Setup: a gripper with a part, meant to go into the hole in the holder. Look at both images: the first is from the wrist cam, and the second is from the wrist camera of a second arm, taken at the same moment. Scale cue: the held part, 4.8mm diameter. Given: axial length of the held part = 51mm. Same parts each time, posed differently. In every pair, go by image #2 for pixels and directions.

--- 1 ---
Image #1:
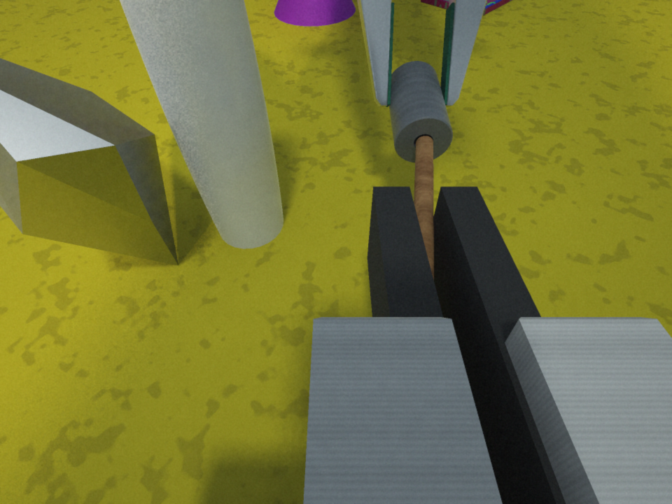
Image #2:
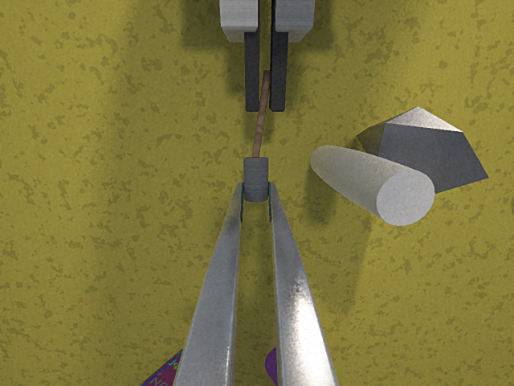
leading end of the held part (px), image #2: [255, 156]
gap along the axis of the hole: 0.5 mm

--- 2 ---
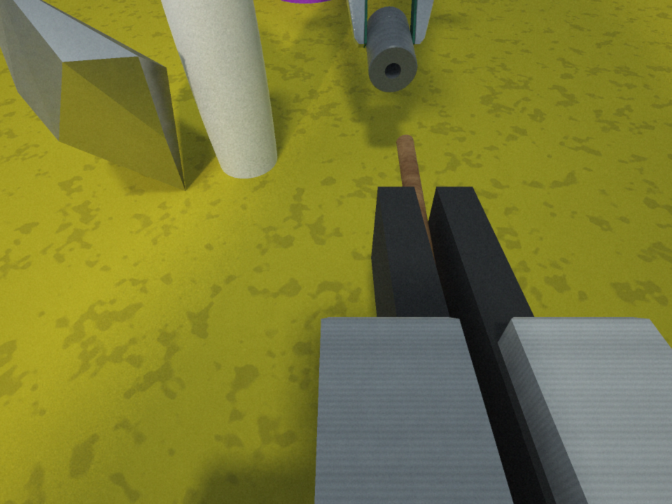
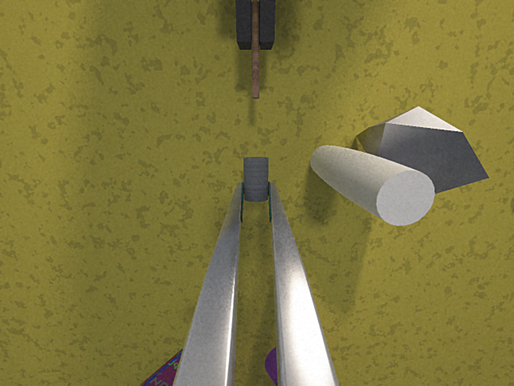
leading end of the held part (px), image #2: [255, 98]
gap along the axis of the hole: 35.7 mm

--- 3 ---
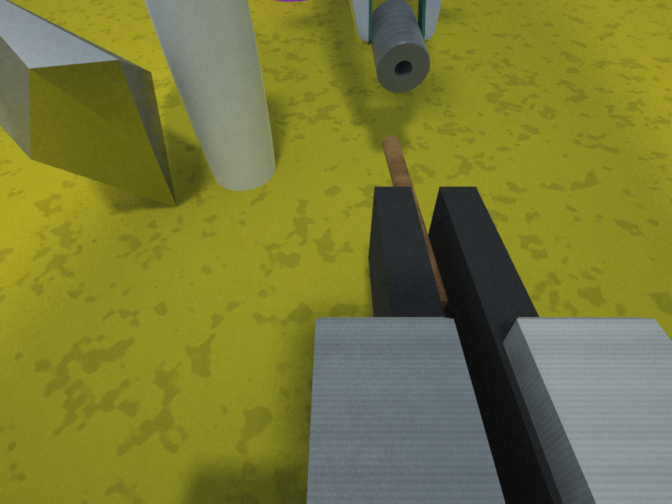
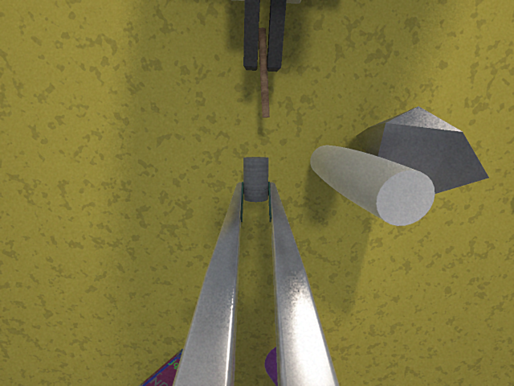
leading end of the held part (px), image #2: [266, 117]
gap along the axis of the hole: 25.3 mm

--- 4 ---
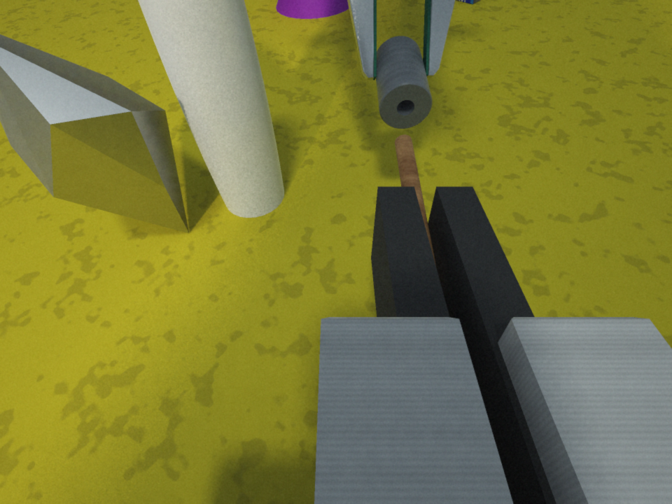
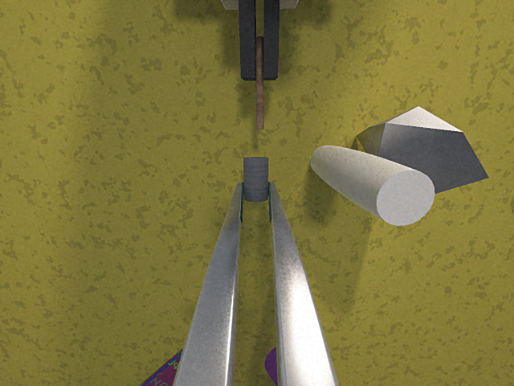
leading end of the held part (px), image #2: [260, 129]
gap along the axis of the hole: 17.4 mm

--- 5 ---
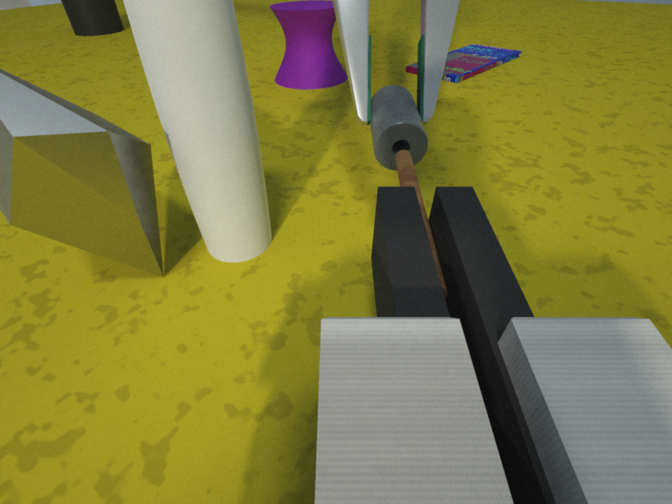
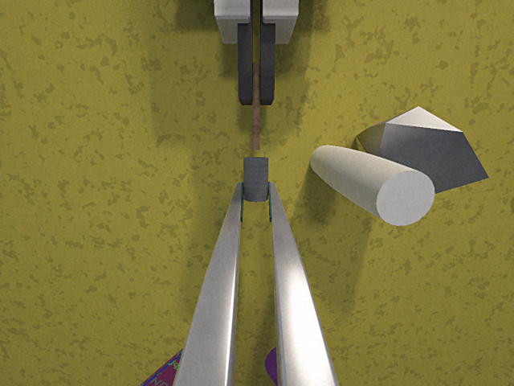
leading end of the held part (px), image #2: [255, 149]
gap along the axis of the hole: 4.7 mm
